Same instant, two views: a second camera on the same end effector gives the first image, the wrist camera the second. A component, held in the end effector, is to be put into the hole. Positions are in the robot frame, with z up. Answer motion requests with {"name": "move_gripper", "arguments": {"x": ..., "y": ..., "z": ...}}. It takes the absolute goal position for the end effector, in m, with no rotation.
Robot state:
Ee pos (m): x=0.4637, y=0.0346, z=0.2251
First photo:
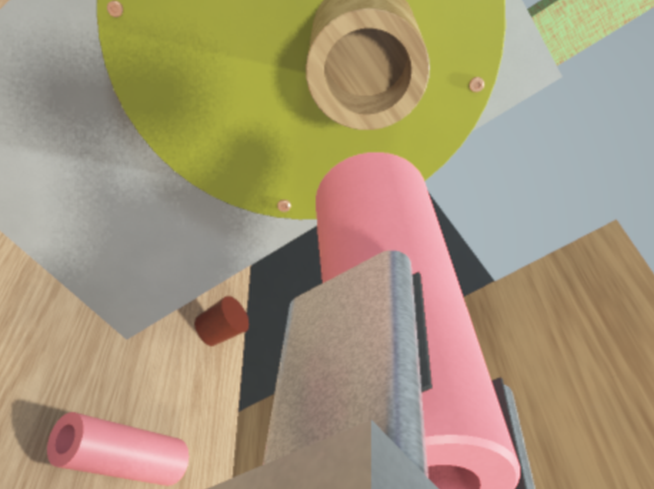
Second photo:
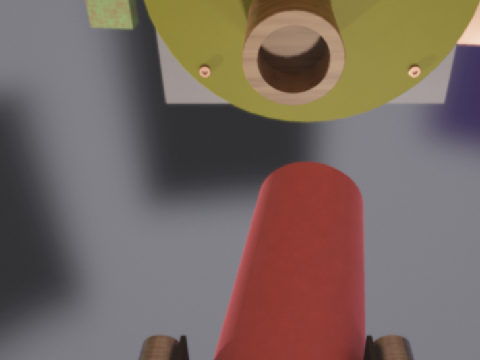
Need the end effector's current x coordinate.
0.4637 m
